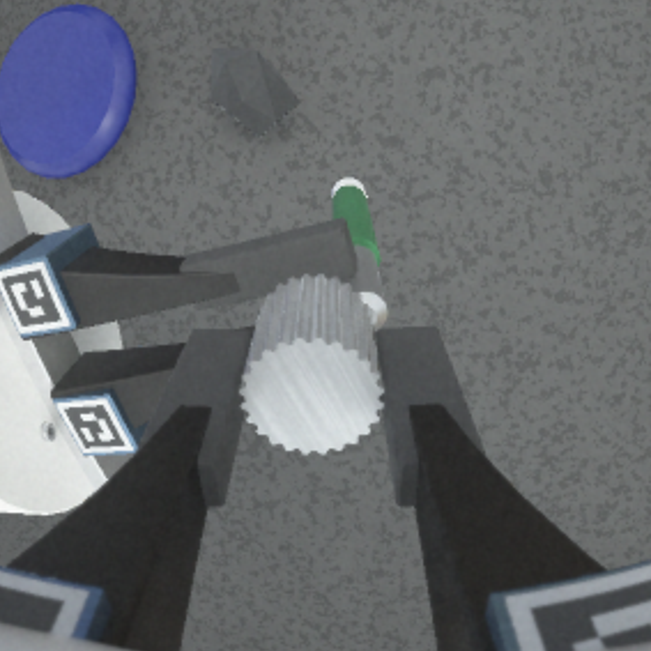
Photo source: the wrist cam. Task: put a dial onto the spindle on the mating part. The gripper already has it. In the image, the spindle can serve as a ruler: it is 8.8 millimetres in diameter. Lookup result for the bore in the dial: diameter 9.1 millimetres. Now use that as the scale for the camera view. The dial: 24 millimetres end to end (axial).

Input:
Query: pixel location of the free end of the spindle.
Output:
x=364, y=318
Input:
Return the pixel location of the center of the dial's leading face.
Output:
x=315, y=326
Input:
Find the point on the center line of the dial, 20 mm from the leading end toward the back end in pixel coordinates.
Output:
x=312, y=386
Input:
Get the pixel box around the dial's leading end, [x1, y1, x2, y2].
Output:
[262, 277, 368, 370]
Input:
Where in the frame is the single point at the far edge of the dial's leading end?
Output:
x=317, y=371
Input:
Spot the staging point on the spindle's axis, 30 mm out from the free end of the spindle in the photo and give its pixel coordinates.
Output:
x=376, y=412
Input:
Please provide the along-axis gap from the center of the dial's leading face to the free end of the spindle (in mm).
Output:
2.9 mm
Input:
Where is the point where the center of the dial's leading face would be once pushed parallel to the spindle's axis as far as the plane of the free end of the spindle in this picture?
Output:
x=315, y=318
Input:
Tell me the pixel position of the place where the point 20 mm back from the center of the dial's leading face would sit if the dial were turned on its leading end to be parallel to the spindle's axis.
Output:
x=312, y=386
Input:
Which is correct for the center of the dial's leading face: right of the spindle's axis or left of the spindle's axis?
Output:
Left
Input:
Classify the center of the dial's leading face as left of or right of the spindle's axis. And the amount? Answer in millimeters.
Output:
Left, 8.8 mm
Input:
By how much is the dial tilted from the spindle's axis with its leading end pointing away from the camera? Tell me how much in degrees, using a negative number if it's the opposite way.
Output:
0
